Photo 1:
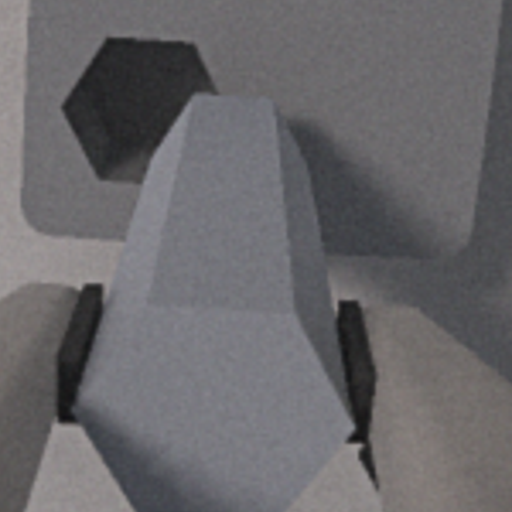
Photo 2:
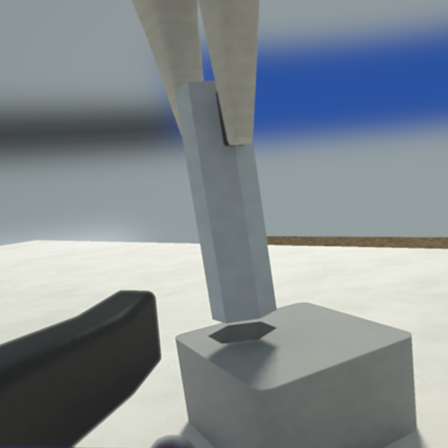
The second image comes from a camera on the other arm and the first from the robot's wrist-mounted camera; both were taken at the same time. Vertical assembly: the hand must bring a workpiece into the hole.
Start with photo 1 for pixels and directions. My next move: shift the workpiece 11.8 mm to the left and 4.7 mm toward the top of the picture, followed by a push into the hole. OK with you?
Not yet. Tilt the workpiece's tail end 4° to the right, pivoting on its tip. Then make that move, and slide it straight in.
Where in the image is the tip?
(229, 162)
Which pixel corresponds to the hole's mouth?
(145, 112)
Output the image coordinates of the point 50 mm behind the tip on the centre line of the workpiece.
(220, 303)
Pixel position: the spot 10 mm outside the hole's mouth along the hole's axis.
(143, 129)
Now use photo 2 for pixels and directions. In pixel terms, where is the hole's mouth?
(242, 331)
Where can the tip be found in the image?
(244, 314)
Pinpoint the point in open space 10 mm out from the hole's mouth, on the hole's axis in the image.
(239, 305)
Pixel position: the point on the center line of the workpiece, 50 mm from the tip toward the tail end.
(221, 162)
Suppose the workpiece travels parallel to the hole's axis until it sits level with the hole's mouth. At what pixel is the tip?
(248, 342)
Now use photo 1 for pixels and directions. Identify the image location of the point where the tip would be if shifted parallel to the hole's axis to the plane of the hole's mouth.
(226, 143)
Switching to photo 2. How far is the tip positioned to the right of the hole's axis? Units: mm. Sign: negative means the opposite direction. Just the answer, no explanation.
+1.5
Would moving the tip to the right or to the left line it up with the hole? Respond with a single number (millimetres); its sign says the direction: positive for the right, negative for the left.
-1.5
